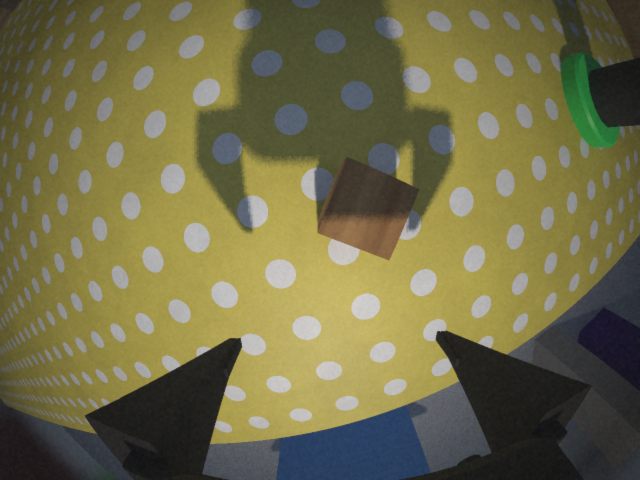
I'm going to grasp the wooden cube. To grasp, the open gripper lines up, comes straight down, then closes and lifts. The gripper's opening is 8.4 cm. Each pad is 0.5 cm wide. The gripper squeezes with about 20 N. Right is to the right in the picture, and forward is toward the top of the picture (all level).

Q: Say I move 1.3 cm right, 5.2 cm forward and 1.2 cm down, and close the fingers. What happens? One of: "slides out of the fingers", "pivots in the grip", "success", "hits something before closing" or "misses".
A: misses

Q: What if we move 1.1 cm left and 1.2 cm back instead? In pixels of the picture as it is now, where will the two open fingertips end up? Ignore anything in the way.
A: (221, 360) and (408, 358)

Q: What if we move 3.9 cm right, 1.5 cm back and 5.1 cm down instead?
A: (329, 316) and (453, 307)

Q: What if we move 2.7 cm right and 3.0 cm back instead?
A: (306, 394) and (467, 375)

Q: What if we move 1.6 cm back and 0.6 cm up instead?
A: (243, 377) and (433, 369)

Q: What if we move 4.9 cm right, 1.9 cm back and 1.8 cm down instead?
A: (350, 353) and (487, 335)

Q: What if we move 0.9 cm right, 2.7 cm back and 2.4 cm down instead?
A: (274, 357) and (424, 350)
